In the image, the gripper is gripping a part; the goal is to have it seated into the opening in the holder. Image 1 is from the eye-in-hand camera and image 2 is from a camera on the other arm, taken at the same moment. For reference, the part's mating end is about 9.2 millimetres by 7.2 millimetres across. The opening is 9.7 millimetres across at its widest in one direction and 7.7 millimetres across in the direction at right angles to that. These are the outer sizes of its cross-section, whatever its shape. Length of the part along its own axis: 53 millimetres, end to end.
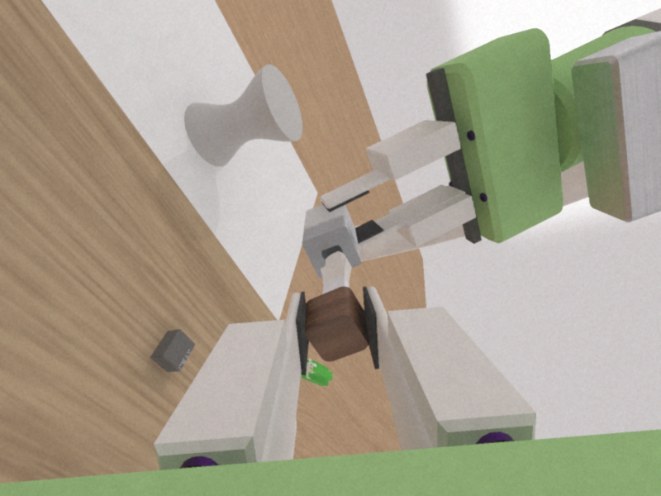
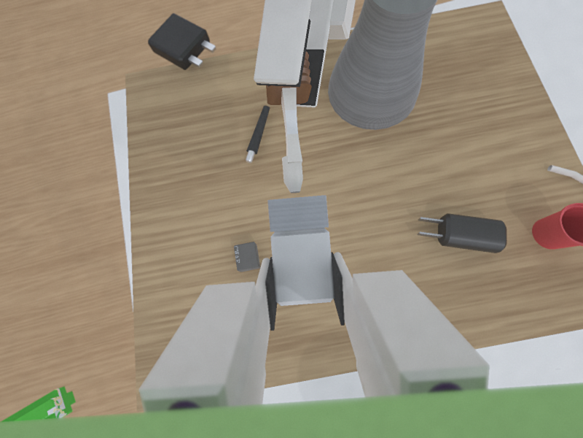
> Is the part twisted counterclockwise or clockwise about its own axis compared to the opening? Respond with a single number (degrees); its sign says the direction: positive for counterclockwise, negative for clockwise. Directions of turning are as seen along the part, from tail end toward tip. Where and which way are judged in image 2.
+5
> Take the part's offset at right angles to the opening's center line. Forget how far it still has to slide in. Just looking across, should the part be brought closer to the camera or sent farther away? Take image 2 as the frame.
farther away
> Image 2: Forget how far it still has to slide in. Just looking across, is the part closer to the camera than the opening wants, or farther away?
closer
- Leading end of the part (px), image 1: (335, 255)
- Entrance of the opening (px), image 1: (332, 253)
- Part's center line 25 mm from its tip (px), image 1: (336, 287)
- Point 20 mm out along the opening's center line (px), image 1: (333, 277)
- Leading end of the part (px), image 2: (296, 192)
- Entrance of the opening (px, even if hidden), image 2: (296, 199)
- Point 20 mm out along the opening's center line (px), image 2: (292, 150)
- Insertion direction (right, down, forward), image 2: [0.08, 1.00, -0.01]
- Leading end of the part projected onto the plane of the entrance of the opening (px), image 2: (296, 199)
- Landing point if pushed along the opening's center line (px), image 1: (335, 252)
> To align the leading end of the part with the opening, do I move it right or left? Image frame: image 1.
Left
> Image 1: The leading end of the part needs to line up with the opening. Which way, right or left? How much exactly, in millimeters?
1.7 mm left
